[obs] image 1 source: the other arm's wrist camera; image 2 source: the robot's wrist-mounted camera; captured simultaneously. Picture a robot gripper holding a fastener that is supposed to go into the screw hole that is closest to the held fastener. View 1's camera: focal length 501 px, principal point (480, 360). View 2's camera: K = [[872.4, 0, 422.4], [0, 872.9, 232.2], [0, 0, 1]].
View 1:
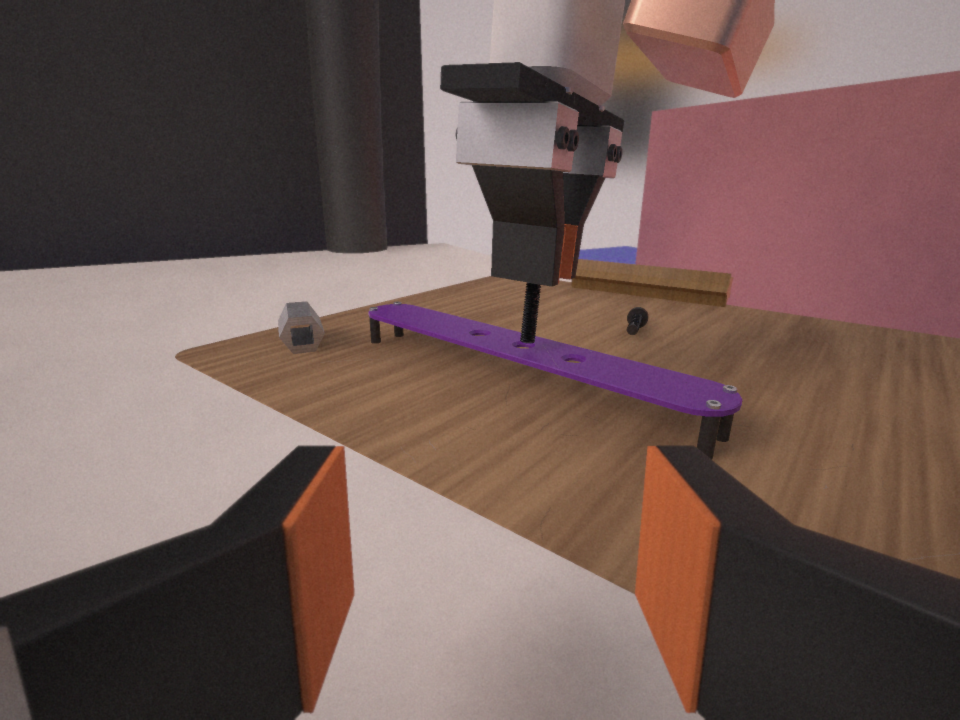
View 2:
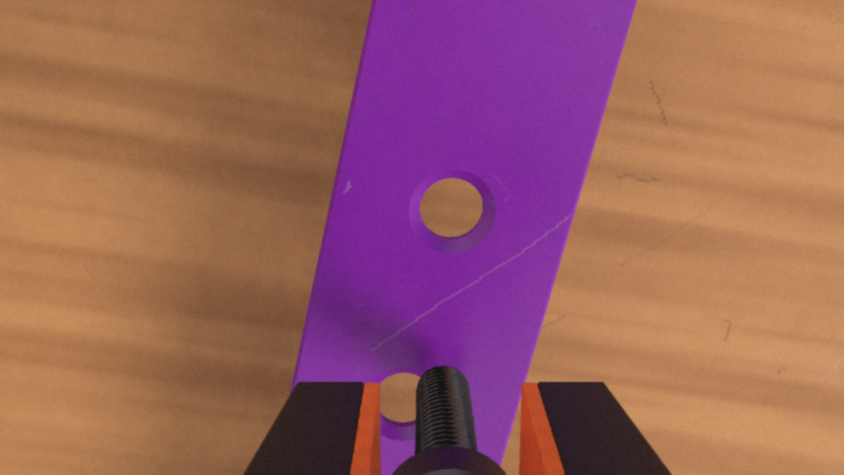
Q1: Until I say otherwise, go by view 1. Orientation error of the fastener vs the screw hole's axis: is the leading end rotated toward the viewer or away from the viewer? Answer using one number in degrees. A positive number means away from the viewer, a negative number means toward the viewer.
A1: -0.8
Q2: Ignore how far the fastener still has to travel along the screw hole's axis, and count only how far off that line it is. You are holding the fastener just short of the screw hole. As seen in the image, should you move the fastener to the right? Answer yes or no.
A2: No
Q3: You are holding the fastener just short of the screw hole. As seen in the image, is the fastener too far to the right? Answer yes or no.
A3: Yes
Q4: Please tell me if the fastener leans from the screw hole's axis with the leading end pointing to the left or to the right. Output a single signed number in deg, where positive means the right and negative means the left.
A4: -3.8
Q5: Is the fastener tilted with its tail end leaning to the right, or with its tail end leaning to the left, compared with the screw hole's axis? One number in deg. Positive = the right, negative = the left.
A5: 3.8
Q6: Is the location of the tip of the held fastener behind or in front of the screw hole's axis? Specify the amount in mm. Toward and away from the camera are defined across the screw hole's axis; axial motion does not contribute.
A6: 5.3 mm in front
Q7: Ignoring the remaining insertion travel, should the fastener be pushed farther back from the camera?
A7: Yes.
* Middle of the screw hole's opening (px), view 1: (523, 344)
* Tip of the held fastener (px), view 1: (527, 341)
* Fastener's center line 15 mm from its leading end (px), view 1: (531, 303)
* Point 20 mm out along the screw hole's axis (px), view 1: (525, 295)
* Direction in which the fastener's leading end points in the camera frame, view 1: [-0.07, 0.94, 0.34]
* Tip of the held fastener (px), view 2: (442, 389)
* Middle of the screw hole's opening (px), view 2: (403, 404)
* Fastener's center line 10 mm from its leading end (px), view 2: (444, 430)
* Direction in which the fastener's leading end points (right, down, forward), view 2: [0.00, -0.24, 0.97]
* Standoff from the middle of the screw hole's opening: 3.2 mm
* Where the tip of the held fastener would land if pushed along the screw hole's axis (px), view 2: (441, 376)
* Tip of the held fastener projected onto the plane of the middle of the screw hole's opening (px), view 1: (527, 349)
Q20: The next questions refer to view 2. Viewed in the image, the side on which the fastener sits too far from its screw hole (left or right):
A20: Right
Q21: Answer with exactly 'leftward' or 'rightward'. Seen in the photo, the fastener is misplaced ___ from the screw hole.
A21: rightward
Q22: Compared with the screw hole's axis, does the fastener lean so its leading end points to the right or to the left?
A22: Right
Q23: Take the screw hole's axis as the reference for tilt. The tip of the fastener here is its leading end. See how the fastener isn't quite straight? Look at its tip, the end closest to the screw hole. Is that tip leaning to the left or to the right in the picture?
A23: Right
